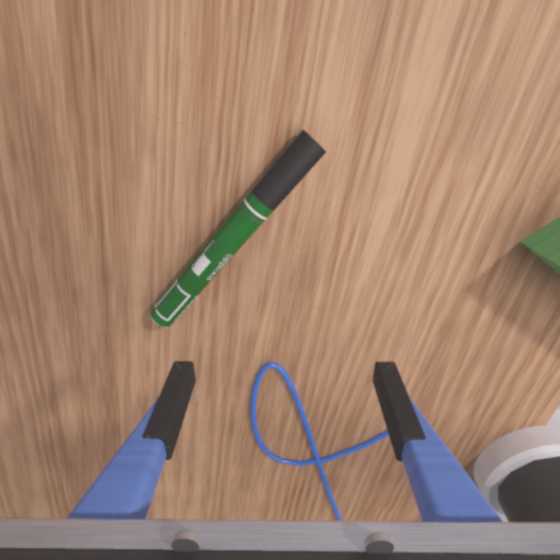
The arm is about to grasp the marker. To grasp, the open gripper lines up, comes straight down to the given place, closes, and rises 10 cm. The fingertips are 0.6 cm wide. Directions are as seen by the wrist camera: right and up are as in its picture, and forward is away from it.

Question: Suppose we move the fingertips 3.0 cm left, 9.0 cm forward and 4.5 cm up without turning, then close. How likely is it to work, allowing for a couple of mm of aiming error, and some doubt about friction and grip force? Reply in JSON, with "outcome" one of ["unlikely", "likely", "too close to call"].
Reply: {"outcome": "too close to call"}
